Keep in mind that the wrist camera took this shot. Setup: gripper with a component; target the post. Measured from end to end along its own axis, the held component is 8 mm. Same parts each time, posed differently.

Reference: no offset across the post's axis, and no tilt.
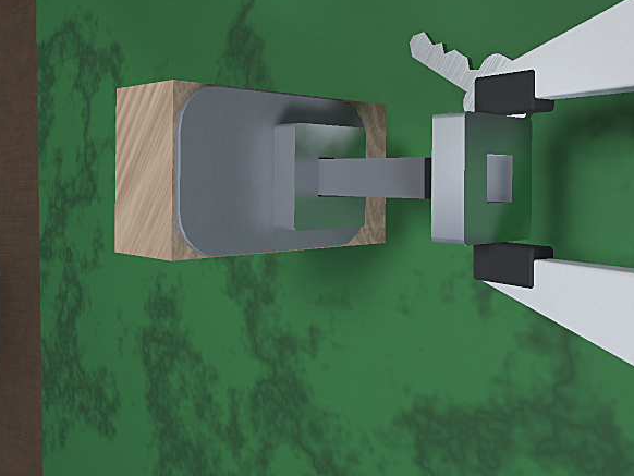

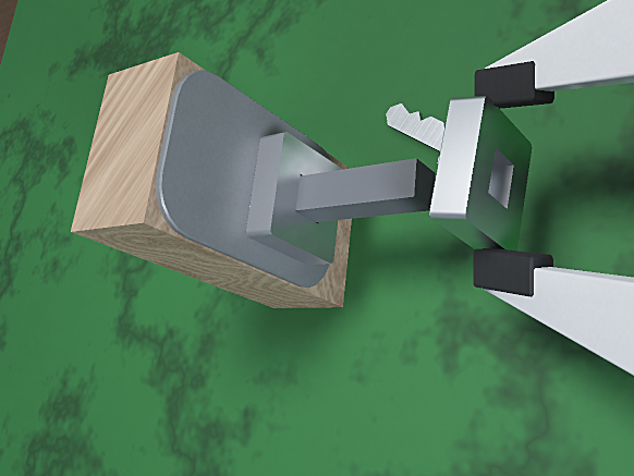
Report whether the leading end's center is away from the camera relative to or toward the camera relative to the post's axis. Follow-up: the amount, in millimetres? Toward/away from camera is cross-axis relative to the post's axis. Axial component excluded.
0 mm

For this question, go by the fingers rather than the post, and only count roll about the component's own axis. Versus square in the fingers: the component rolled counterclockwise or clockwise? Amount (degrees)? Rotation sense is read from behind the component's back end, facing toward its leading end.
clockwise, 21°

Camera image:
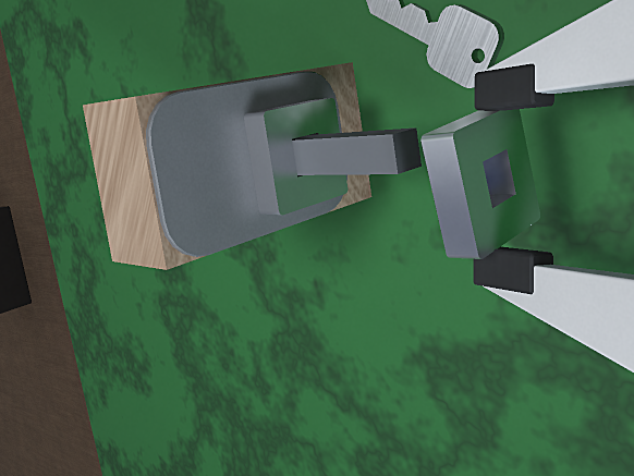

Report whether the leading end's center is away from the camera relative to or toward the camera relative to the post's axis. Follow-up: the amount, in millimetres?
away, 2 mm

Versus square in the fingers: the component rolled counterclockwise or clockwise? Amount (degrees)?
counterclockwise, 17°

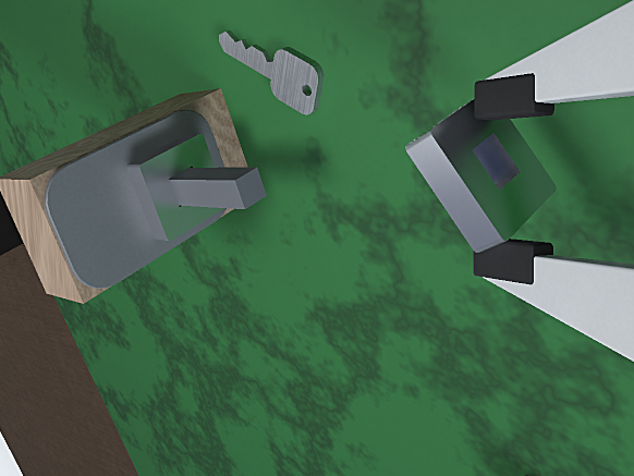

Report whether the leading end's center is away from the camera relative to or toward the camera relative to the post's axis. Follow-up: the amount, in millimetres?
away, 1 mm

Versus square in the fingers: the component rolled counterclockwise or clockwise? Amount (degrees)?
counterclockwise, 26°

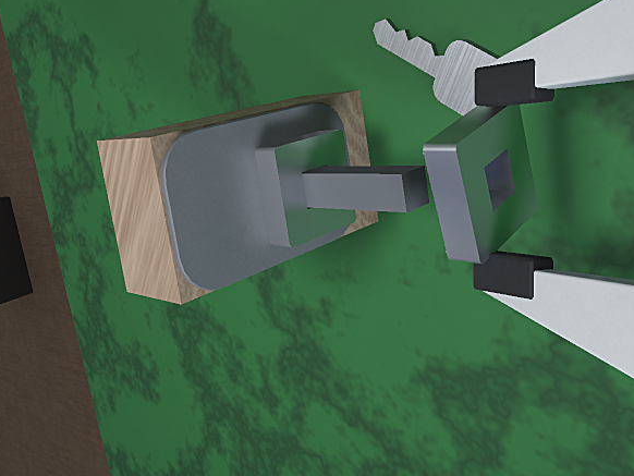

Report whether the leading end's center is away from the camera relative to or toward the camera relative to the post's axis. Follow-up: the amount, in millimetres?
toward, 3 mm

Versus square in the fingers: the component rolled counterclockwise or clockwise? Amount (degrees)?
counterclockwise, 25°

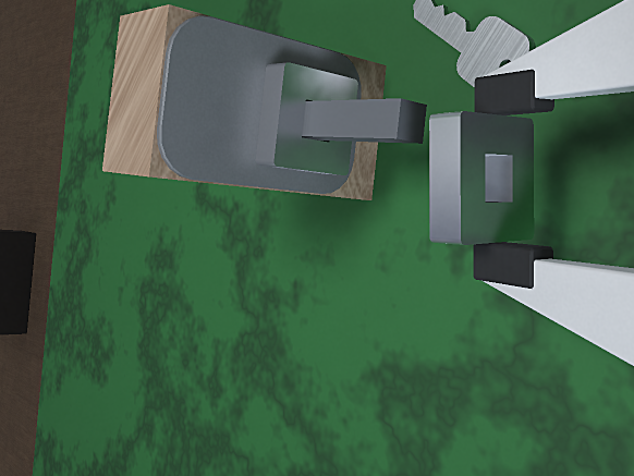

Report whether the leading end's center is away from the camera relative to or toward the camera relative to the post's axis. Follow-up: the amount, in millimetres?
away, 3 mm

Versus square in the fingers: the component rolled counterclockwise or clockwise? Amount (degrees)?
0°

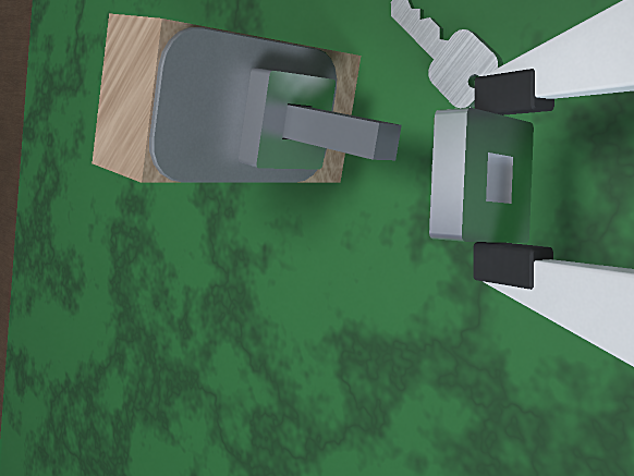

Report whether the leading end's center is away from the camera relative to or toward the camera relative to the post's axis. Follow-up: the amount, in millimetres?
toward, 7 mm

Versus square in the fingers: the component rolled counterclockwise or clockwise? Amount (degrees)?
clockwise, 4°

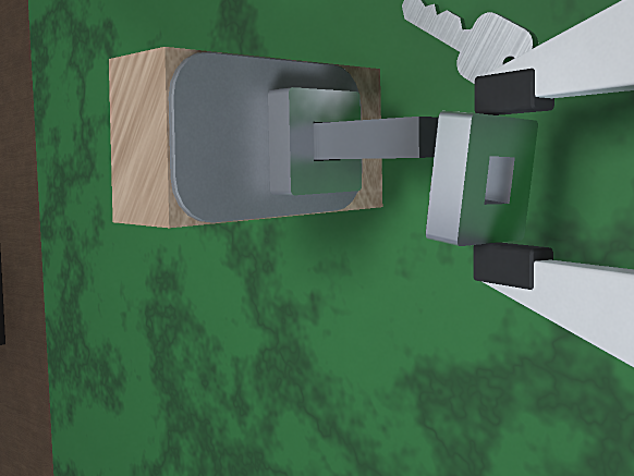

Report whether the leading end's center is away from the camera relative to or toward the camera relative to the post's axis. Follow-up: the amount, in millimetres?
away, 1 mm

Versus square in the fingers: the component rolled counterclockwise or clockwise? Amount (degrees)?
0°
